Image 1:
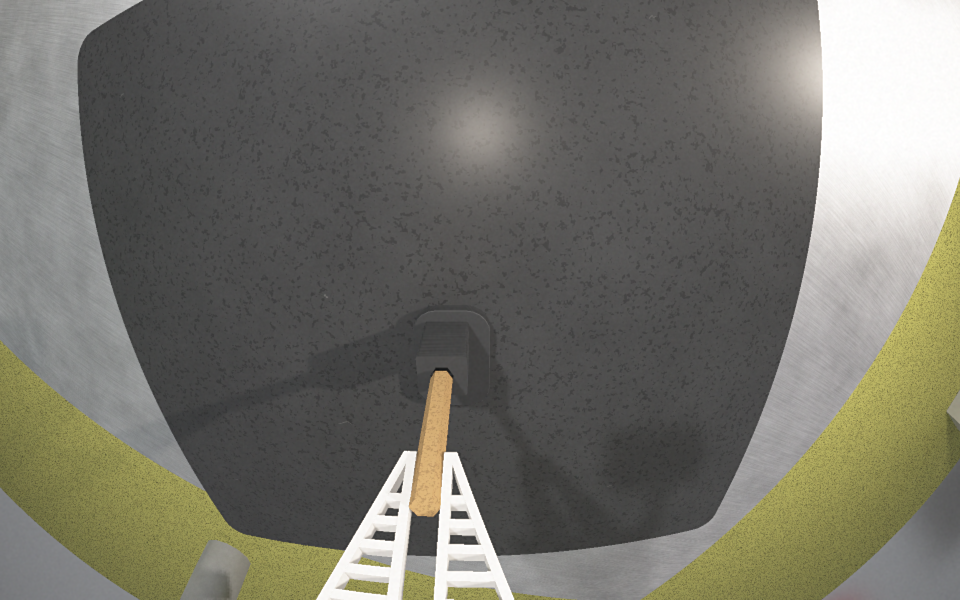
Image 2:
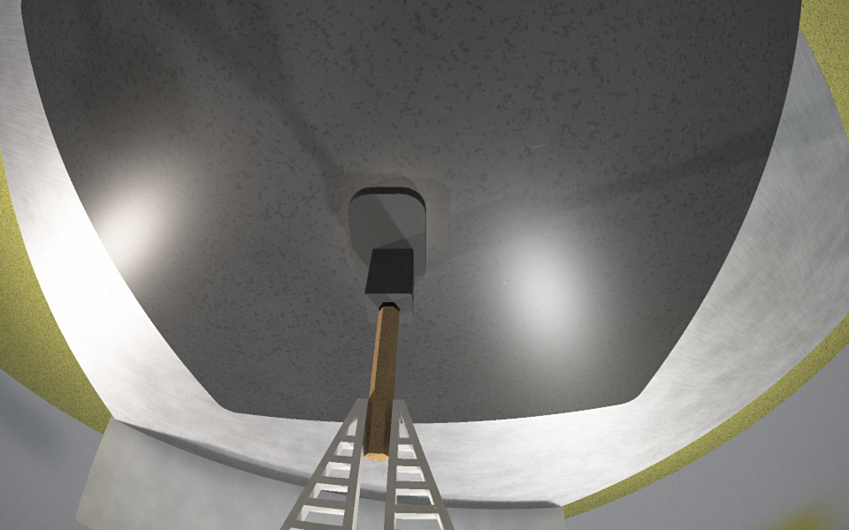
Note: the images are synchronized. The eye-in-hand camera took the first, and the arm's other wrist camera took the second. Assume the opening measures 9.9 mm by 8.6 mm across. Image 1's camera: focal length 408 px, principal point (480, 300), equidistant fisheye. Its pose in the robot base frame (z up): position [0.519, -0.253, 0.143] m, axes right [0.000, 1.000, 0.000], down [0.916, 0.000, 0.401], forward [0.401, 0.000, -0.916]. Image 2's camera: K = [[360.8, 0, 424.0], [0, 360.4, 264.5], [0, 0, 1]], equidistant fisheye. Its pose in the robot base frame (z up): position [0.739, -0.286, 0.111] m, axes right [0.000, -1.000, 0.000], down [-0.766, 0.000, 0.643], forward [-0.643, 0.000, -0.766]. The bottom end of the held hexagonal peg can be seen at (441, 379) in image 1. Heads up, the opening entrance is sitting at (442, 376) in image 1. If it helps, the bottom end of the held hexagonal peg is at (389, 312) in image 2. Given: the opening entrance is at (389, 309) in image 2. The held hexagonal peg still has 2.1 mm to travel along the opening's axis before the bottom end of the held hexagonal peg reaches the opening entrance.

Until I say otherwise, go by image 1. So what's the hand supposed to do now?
It's lined up and straight, so slide it straight in.
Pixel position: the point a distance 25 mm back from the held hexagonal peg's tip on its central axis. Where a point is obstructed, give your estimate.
(436, 416)
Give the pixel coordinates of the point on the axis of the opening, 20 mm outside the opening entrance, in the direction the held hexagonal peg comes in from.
(438, 405)
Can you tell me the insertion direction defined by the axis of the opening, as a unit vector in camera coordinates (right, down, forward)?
[0.00, -0.40, 0.92]
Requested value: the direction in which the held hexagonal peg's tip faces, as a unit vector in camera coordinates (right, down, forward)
[0.00, -0.40, 0.92]
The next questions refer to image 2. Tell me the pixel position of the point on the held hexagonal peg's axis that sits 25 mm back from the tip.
(384, 357)
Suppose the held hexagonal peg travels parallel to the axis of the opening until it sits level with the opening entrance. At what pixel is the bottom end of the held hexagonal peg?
(389, 309)
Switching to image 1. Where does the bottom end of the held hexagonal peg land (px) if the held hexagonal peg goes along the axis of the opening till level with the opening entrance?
(441, 376)
